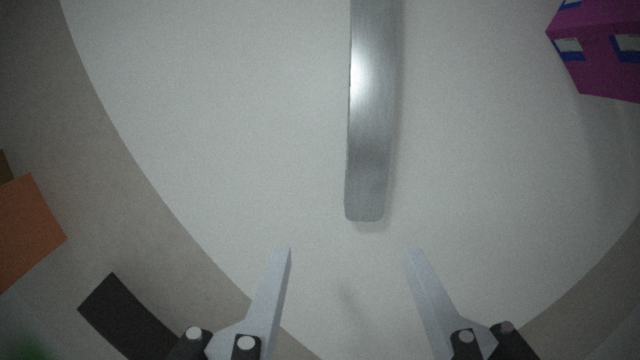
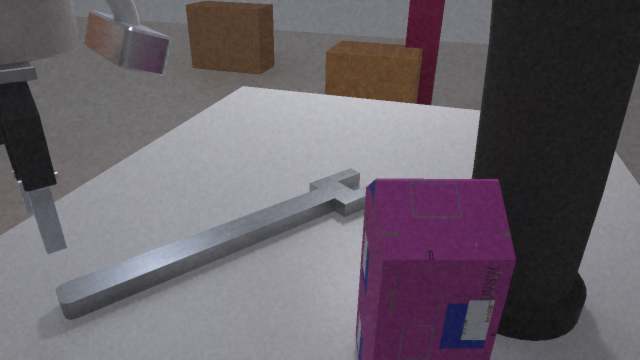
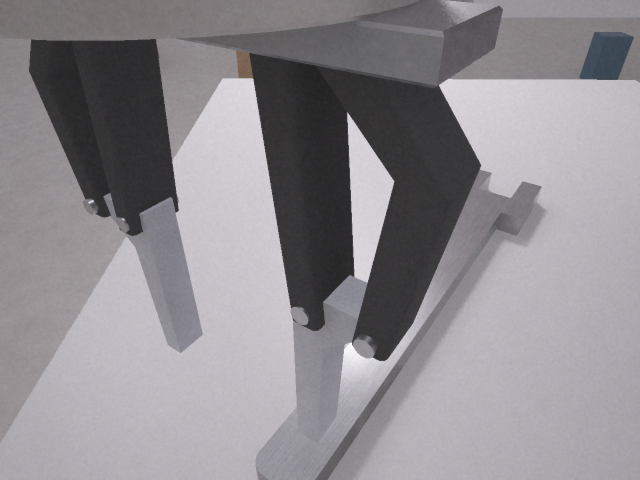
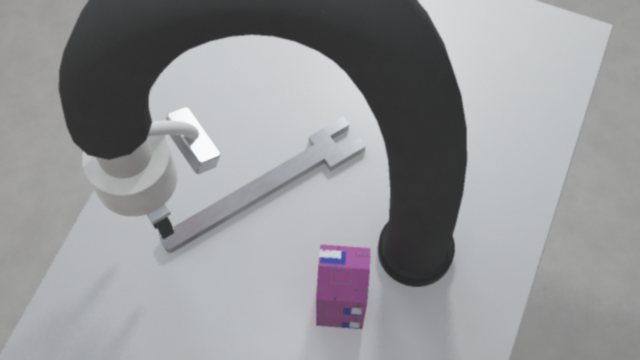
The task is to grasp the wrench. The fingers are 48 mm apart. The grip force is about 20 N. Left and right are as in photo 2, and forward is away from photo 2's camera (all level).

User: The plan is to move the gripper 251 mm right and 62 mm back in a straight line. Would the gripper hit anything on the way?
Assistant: Yes.
